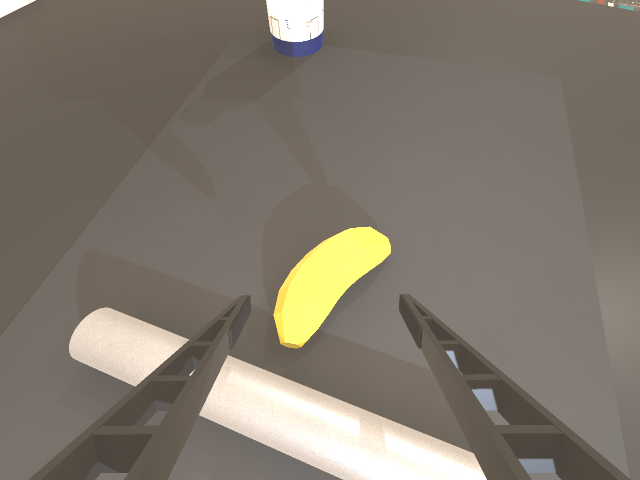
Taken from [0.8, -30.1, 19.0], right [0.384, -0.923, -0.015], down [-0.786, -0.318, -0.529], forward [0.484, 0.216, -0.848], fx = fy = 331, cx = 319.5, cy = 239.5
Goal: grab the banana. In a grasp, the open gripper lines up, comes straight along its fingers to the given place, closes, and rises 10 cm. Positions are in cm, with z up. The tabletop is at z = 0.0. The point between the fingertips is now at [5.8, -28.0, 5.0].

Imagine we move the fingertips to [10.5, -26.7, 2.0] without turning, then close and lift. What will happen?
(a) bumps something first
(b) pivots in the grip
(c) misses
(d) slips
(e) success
d
